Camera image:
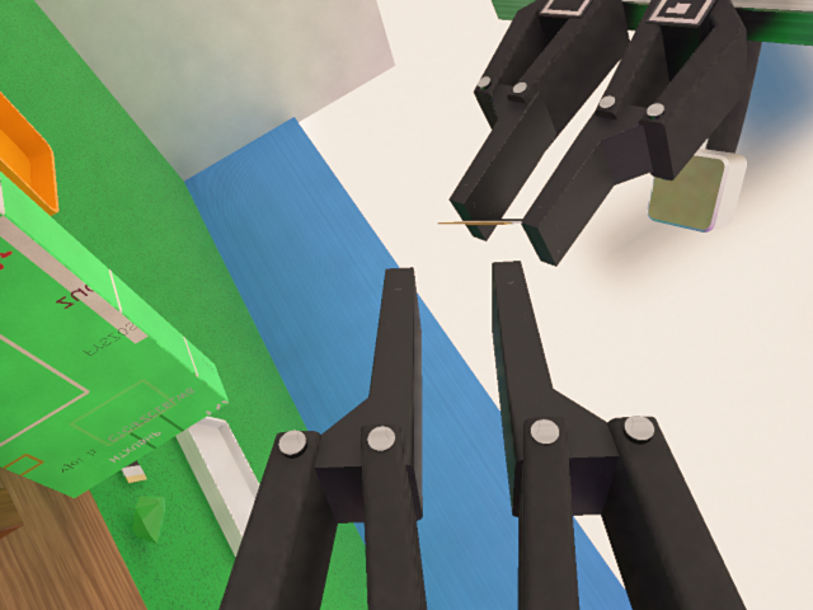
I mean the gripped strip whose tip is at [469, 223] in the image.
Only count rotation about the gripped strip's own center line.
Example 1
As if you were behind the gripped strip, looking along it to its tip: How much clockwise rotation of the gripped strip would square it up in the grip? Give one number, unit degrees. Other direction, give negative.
-15
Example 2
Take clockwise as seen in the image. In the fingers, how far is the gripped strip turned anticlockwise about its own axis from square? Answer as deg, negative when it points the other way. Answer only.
15
